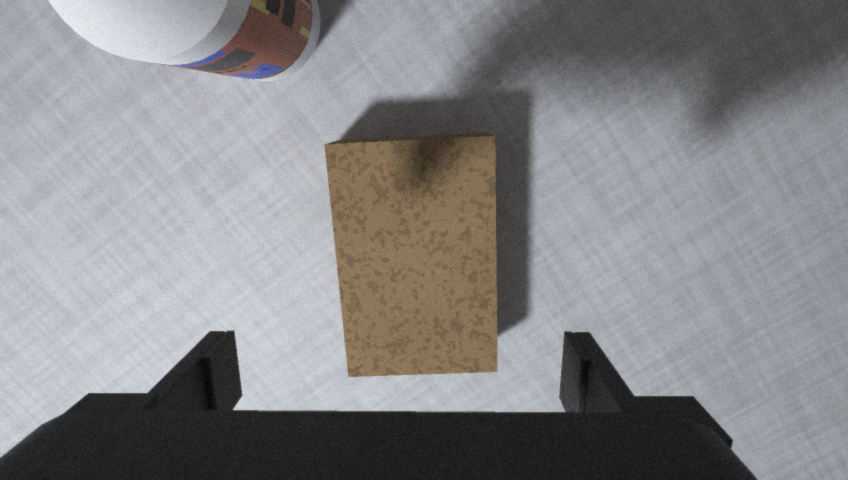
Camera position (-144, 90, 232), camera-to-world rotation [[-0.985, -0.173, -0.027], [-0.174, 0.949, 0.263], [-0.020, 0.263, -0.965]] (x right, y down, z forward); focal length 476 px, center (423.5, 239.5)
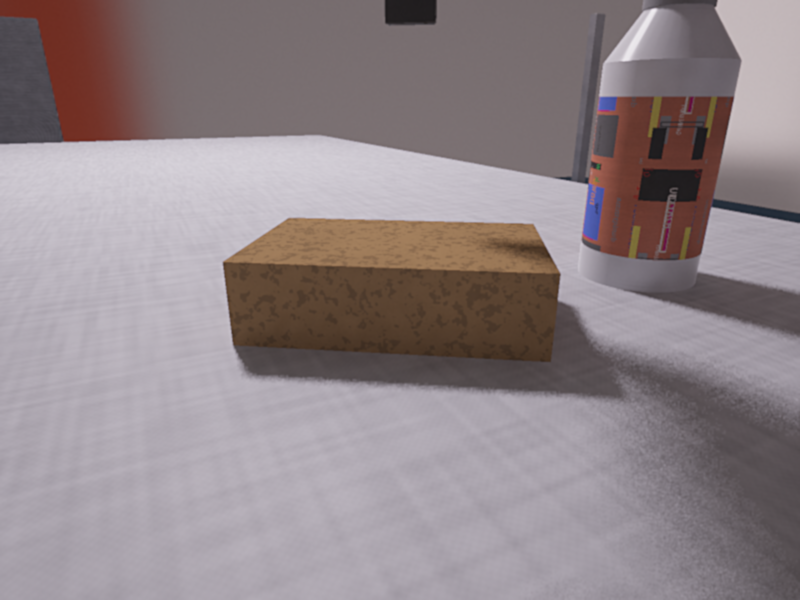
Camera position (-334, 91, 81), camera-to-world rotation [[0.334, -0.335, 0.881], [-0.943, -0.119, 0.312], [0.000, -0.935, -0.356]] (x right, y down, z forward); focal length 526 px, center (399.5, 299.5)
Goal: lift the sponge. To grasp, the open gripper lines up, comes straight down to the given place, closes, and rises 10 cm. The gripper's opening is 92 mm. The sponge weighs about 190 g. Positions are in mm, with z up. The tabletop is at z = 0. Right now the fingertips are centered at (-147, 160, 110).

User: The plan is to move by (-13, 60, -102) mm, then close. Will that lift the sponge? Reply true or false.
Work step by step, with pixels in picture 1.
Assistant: Open fingertips: (332, 367) and (506, 368)
Their height above the table: 8 mm
Way in: clear.
The fingers overlap it by 22 mm from their tips.
They meet a corner or a slope.
That's too steep for friction to hold.
Answer: false

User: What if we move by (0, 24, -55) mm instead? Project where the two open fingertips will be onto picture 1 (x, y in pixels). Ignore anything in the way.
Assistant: (287, 345) and (512, 345)

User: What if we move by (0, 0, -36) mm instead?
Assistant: (278, 312) and (535, 312)
